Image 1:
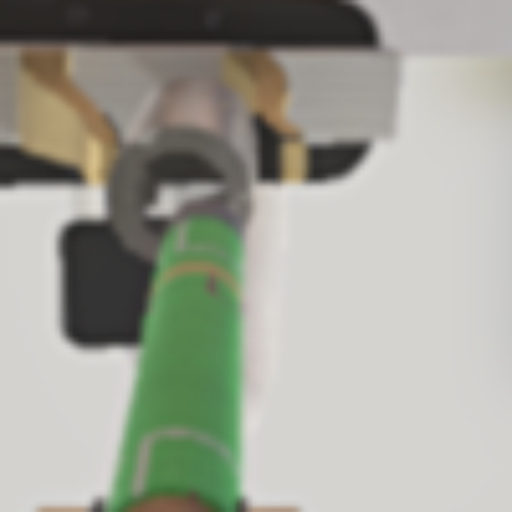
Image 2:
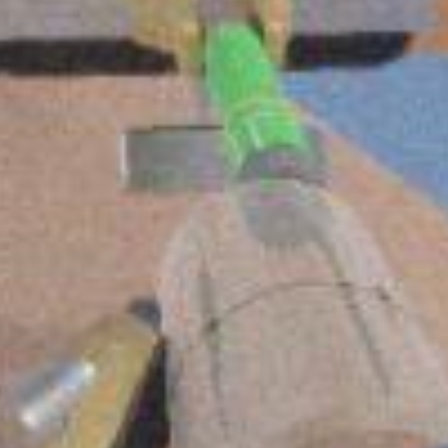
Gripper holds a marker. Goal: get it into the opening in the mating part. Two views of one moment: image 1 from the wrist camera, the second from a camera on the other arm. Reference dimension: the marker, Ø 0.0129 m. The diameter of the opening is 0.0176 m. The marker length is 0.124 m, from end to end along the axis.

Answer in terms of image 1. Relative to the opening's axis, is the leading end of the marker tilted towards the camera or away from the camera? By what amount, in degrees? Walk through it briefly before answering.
Leading end at (205, 232)
50 mm back along its center line: (192, 350)
If it were straight, that would be at (187, 346)
The difference has a component of 2.3 px away from the camera
At about 7.31 px/mm, that's 2.3 / 7.31 = 0.3 mm
Its tail end leans asin(0.3 / 50) = 0° that way
Answer: 0°

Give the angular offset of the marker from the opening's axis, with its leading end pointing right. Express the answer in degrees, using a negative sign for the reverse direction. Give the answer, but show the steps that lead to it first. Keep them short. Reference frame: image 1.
Leading end at (205, 232)
50 mm back along its center line: (192, 350)
If it were straight, that would be at (187, 346)
The difference has a component of 5.7 px right
At about 7.9 px/mm, that's 5.7 / 7.9 = 0.7 mm
Its tail end leans asin(0.7 / 50) = 1° that way, so its leading end points left
Answer: -1
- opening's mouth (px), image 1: (180, 197)
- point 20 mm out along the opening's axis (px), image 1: (172, 228)
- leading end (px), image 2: (289, 212)
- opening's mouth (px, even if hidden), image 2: (269, 279)
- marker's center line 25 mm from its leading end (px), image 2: (269, 155)
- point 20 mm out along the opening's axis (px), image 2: (251, 219)
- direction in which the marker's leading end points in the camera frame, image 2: [0.23, 0.31, -0.92]
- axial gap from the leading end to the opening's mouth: 20.3 mm
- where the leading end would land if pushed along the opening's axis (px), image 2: (313, 272)
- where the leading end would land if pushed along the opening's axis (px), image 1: (210, 200)

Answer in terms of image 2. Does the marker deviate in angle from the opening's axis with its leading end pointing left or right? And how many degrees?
1° left

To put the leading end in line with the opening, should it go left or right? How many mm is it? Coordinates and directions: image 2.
5.4 mm left
